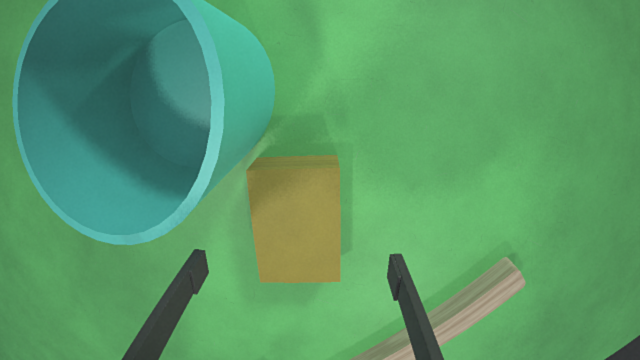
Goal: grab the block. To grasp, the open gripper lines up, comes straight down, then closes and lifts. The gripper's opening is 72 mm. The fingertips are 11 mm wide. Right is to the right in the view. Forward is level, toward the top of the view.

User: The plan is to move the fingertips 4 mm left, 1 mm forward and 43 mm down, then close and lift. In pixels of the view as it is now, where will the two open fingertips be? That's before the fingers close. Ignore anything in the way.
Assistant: (226, 215) and (365, 217)

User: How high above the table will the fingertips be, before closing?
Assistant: 15 mm

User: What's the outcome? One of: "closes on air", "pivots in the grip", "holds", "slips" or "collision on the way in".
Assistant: holds

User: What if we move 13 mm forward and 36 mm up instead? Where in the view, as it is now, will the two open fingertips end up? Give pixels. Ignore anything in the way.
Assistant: (163, 286) and (415, 295)

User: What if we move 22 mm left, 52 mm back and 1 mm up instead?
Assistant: (186, 345) and (329, 356)

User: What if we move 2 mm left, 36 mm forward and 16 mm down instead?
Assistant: (204, 164) and (383, 165)

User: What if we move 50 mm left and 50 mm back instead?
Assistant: (140, 331) and (271, 349)

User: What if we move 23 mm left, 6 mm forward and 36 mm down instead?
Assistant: (187, 210) and (328, 214)

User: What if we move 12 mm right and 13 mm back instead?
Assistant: (238, 288) and (411, 289)

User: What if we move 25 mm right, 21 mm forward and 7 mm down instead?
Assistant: (266, 208) and (449, 209)

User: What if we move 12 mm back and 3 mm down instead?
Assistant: (214, 281) and (383, 286)
